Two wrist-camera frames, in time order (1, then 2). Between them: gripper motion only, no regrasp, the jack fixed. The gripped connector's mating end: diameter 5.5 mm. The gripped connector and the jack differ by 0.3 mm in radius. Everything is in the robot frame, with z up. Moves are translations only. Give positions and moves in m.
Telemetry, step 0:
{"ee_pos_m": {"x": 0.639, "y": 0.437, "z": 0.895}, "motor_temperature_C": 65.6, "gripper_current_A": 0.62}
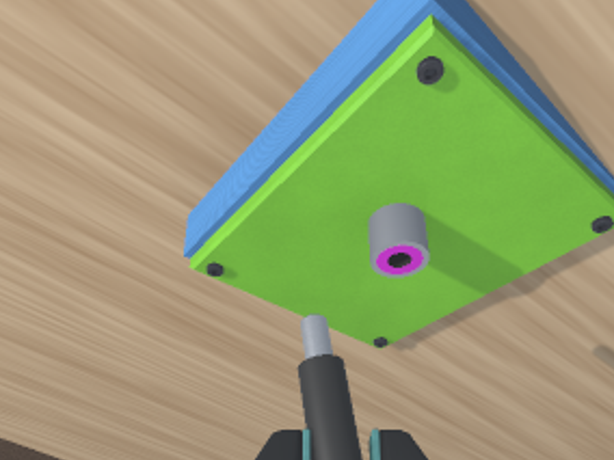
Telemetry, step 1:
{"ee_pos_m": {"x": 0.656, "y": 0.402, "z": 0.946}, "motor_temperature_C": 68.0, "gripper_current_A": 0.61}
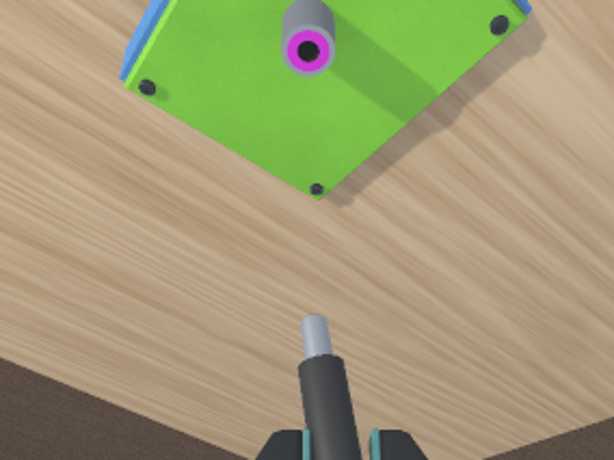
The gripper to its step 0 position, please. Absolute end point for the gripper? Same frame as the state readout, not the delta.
{"x": 0.639, "y": 0.437, "z": 0.895}

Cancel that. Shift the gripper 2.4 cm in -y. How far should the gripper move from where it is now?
{"x": 0.000, "y": -0.024, "z": 0.000}

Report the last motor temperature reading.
68.0 C
